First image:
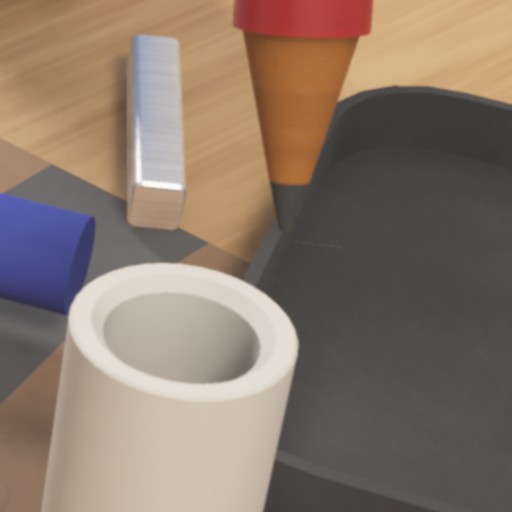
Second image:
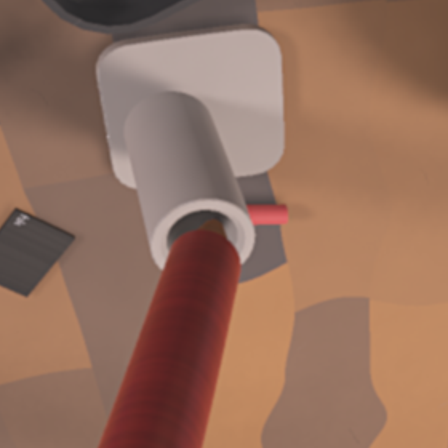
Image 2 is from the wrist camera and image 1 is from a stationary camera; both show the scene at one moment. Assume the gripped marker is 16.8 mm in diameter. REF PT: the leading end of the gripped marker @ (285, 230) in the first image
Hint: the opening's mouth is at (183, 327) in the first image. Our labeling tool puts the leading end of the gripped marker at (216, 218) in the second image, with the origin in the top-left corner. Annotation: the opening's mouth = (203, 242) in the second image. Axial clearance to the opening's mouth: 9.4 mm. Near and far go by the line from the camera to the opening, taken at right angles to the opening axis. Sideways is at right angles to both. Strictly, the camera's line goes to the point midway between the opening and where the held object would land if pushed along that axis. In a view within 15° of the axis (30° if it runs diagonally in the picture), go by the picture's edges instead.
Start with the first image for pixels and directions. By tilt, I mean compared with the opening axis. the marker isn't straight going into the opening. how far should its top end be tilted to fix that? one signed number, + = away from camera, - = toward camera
-20.8°

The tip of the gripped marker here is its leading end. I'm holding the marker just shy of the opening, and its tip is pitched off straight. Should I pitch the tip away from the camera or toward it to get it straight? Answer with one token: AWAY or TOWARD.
AWAY

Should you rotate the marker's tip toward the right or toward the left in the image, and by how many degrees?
Toward the left, 6.6°

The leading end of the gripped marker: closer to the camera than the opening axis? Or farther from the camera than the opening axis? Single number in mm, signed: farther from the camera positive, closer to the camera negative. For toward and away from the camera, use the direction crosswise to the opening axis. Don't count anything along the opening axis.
11.5
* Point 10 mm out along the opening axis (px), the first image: (195, 260)
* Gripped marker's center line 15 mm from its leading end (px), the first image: (294, 111)
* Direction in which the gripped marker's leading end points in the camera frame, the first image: [-0.03, 0.96, 0.27]
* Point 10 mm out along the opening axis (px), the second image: (210, 266)
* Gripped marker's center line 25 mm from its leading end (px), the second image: (204, 263)
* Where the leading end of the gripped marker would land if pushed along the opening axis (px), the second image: (209, 196)
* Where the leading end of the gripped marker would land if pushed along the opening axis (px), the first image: (272, 291)

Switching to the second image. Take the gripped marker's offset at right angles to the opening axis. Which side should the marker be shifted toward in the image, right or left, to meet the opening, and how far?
Left, 5.2 mm

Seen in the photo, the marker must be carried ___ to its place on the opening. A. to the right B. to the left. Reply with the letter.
B
